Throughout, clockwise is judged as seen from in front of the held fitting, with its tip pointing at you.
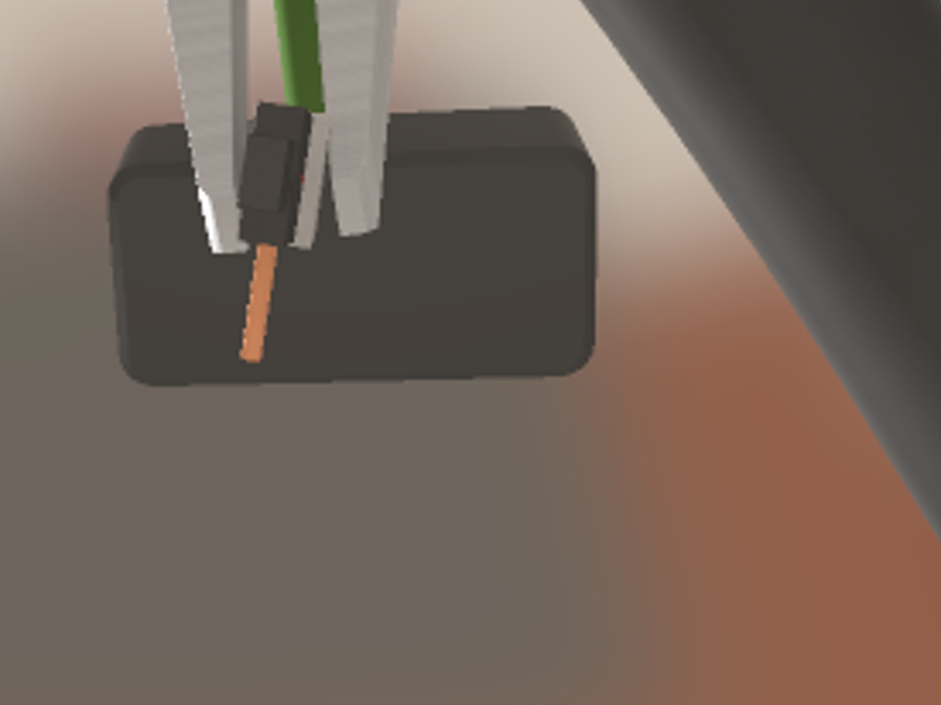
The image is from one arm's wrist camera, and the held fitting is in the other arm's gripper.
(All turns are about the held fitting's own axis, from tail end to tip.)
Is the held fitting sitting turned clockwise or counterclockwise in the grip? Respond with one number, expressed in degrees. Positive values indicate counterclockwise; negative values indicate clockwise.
-17
